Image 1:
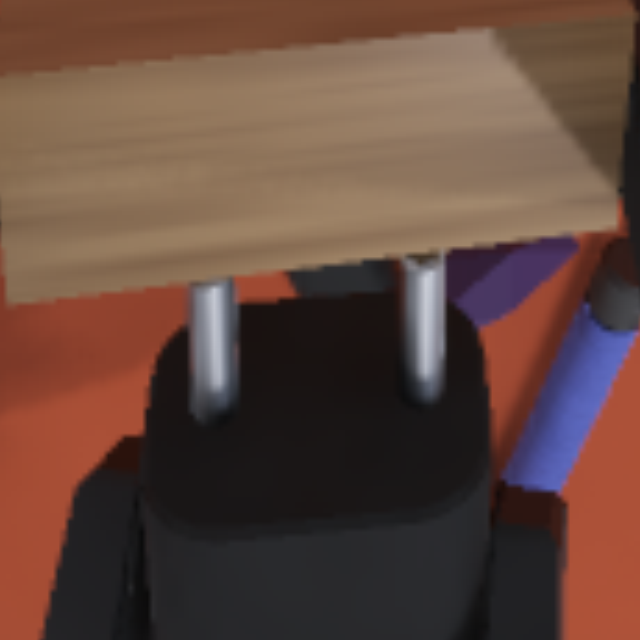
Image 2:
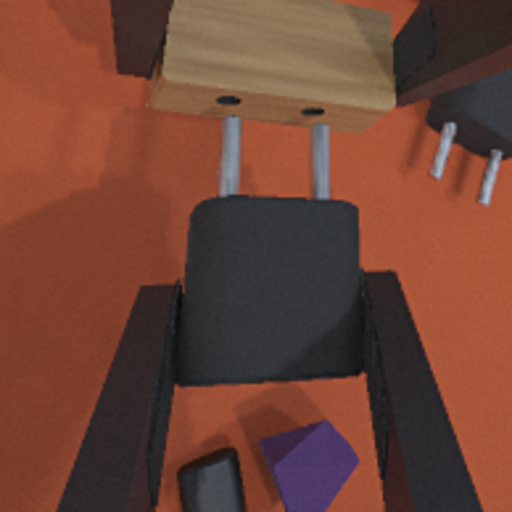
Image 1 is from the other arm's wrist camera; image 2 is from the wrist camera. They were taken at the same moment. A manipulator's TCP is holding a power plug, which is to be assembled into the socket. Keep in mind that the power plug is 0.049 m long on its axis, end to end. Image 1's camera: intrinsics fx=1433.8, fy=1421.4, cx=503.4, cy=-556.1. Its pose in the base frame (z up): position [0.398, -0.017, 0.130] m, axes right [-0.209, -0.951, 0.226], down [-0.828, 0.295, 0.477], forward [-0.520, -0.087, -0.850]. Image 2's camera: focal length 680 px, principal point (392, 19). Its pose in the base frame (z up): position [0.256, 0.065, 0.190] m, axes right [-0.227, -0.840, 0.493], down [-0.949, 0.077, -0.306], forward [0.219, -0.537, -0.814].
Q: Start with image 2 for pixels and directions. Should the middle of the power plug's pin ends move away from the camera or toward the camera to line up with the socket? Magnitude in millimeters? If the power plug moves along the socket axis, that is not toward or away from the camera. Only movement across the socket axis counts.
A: 2 mm away
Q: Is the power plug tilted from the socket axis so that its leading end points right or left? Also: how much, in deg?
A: 1 deg left
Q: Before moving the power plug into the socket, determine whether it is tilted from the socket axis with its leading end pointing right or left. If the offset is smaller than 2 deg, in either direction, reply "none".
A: none
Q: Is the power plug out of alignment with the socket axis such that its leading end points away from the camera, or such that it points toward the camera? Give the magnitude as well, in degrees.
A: 0 deg
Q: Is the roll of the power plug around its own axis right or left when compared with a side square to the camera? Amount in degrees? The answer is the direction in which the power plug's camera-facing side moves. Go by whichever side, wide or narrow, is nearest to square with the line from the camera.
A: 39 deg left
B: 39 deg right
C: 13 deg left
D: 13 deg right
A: D
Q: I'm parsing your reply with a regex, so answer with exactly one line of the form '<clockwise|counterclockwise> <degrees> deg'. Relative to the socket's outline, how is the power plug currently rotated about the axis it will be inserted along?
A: counterclockwise 4 deg
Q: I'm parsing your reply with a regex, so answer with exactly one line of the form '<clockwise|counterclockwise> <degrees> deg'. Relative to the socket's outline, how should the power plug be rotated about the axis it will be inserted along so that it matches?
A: clockwise 4 deg
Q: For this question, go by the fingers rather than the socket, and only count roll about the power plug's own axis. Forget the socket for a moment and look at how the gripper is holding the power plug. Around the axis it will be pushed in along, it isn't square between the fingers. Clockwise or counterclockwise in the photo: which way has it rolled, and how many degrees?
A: clockwise, 14 degrees
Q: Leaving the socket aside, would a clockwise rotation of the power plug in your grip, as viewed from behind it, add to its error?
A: Yes
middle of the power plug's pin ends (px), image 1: (316, 255)
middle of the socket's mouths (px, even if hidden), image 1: (307, 203)
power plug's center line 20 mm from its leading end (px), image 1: (319, 409)
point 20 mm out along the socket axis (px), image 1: (307, 361)
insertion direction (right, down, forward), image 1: [0.04, -0.94, -0.34]
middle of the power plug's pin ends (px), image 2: (277, 121)
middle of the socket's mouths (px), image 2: (271, 106)
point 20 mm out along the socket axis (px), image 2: (268, 198)
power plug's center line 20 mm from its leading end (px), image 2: (274, 217)
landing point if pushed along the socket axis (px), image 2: (277, 103)
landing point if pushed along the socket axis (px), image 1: (316, 221)
